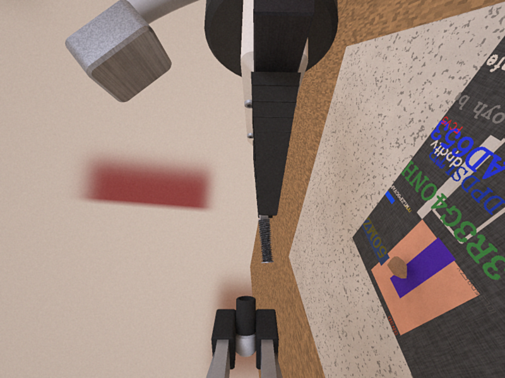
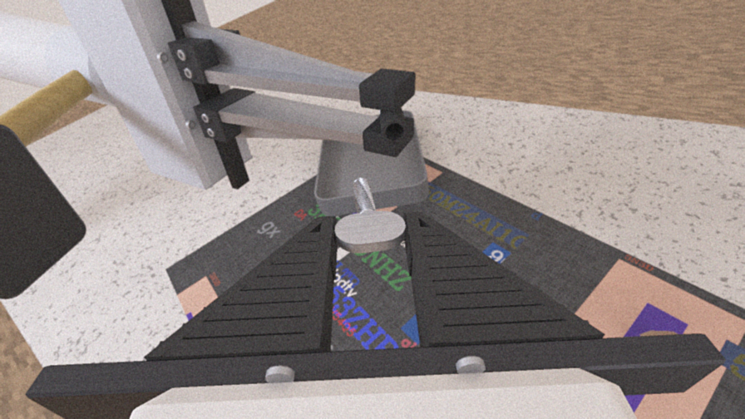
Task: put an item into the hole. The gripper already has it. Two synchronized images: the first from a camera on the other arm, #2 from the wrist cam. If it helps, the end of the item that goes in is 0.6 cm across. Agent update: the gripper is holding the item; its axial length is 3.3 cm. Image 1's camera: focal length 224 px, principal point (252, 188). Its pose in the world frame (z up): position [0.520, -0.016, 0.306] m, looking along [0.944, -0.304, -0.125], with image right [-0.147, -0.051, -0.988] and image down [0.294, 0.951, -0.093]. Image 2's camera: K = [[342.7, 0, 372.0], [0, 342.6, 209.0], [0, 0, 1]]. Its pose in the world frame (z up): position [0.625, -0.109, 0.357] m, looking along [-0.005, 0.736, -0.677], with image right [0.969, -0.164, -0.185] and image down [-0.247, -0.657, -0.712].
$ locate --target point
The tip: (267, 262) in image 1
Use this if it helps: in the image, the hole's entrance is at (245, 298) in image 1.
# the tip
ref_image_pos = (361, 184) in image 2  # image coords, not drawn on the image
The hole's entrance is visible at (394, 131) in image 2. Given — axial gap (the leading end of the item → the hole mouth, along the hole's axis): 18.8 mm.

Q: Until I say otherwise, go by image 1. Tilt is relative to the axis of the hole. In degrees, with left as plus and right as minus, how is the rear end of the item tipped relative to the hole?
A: +4°
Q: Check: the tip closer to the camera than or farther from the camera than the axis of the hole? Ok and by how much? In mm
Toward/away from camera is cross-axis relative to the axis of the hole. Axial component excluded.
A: Closer, 13 mm
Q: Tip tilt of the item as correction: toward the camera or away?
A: As correction, the tip should be tilted 5° away from the camera.
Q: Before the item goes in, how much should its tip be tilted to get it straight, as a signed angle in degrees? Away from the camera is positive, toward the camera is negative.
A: +5°
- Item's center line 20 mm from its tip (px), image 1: (263, 218)
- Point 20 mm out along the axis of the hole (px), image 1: (246, 256)
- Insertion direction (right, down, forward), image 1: [0.00, 0.98, -0.18]
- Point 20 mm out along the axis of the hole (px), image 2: (399, 159)
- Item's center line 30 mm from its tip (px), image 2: (372, 239)
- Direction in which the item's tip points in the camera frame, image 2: [-0.13, -0.57, 0.81]
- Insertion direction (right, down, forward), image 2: [-0.03, -0.63, 0.77]
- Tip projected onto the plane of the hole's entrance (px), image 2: (360, 157)
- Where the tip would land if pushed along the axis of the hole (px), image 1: (268, 307)
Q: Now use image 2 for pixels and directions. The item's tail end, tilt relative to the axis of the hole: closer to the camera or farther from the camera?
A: Closer
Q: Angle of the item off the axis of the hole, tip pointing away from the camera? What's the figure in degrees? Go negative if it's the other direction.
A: 4
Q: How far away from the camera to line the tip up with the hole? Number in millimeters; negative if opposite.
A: -9
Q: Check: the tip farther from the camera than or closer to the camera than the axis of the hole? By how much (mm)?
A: Farther, 9 mm
